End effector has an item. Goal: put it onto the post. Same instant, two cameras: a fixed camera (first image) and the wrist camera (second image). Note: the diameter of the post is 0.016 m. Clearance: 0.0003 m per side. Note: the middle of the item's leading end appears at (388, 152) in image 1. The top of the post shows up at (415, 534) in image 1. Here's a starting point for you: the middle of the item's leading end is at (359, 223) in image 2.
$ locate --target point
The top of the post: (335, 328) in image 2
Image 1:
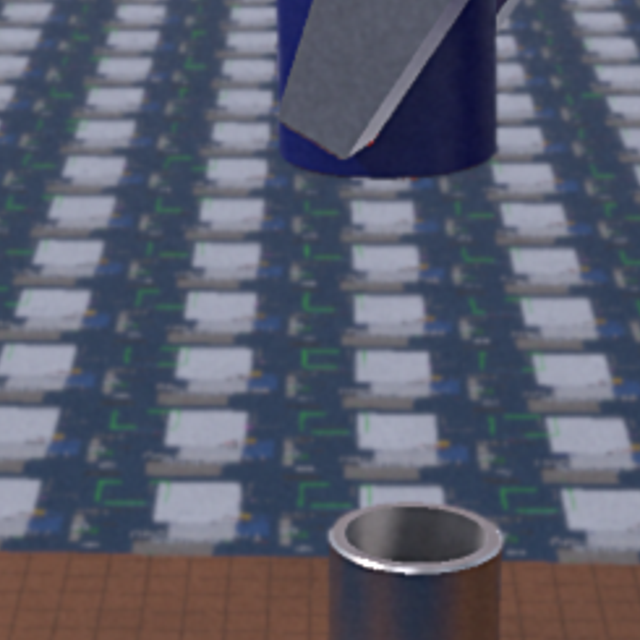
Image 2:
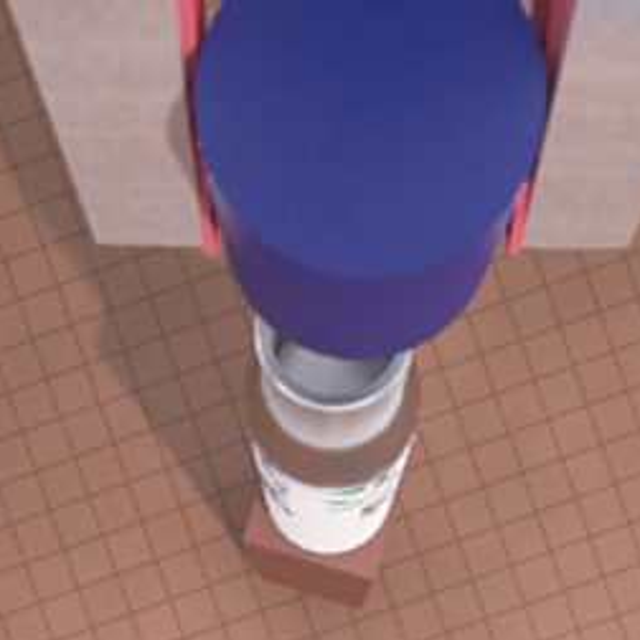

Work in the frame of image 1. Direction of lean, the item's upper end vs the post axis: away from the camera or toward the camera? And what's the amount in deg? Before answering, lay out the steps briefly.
If it were straight, the item would be seen about 75° from end-on
It's seen about 75° from end-on
Its upper end leans 75 - 75 = 0°
Answer: 0°
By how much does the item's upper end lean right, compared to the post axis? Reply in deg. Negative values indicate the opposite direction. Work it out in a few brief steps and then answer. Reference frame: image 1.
Leading end at (388, 152)
10 mm back along its center line: (386, 42)
If it were straight, that would be at (390, 42)
The difference has a component of 4.0 px left
At about 11.32 px/mm, that's 4.0 / 11.32 = 0.4 mm
Its upper end leans asin(0.4 / 10) = 2° that way, so its leading end points right
Answer: -2
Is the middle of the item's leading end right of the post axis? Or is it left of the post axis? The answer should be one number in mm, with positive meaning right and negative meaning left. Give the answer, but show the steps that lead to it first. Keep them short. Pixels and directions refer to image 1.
Leading end at (388, 152), post at (415, 534)
Gap along the axis ≈ 36.5 mm
Pushed straight on, it lands at (380, 534)
Its miss has a component of 35.4 px left
Scale that way ≈ 10.87 px/mm
Offset = 35.4 / 10.87 = 3.3 mm
Answer: -3.3
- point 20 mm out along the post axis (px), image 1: (420, 327)
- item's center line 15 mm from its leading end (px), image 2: (366, 139)
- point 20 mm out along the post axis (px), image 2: (338, 260)
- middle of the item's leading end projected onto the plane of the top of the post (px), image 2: (347, 359)
